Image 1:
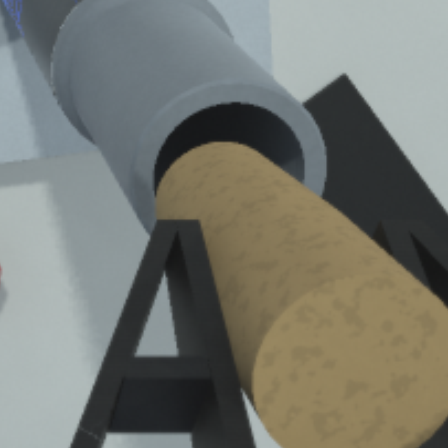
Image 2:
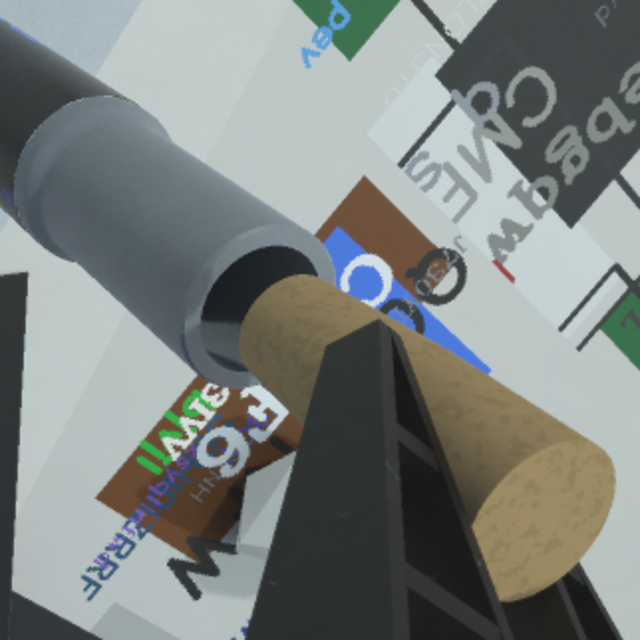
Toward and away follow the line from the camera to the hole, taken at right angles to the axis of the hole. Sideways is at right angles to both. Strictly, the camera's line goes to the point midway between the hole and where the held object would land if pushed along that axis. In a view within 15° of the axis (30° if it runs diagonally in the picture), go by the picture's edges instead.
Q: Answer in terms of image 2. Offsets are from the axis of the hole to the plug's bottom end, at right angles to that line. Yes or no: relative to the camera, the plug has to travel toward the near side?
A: No
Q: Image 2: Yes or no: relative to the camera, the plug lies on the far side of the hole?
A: No
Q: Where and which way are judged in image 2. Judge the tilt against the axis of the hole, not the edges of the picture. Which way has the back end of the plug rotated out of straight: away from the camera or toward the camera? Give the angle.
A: Away from the camera, 2°
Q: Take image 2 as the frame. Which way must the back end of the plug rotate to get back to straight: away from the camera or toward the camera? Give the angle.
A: Toward the camera, 2°
